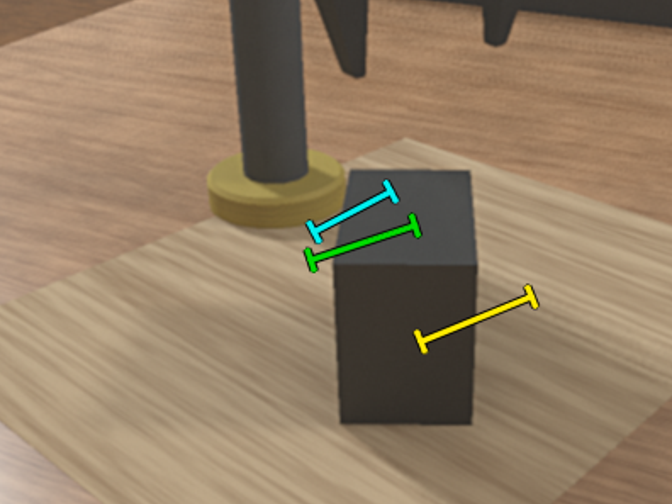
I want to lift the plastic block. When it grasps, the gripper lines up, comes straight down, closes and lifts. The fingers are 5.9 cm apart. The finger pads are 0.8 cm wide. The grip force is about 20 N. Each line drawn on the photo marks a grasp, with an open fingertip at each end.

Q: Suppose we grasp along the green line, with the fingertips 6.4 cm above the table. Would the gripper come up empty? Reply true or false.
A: true
